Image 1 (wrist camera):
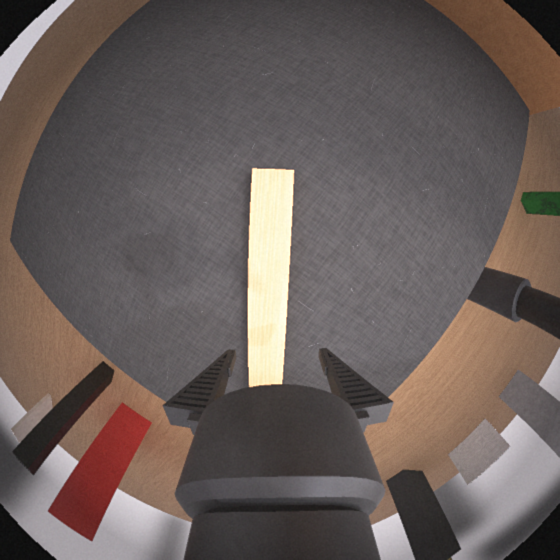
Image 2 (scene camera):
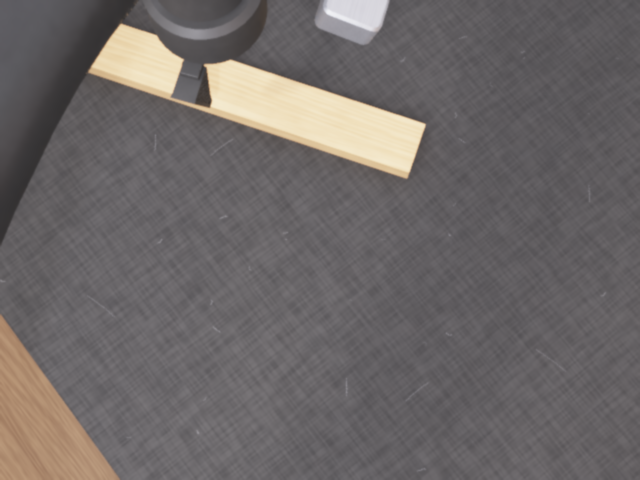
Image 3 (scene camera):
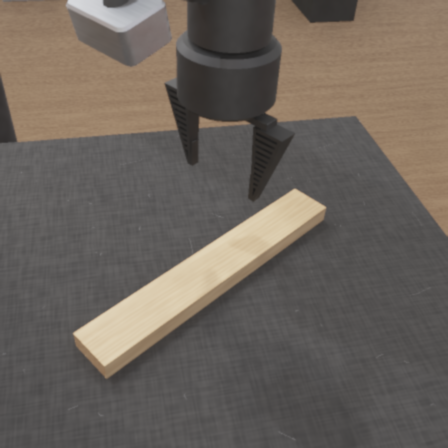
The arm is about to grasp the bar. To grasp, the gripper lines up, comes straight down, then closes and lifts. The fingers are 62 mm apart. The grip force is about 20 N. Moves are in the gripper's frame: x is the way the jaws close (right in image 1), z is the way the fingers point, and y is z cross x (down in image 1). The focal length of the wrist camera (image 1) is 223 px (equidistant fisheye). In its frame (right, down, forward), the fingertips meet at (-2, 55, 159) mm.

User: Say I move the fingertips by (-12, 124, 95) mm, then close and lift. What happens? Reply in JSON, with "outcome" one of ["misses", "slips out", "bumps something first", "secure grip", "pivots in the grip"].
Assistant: {"outcome": "secure grip"}
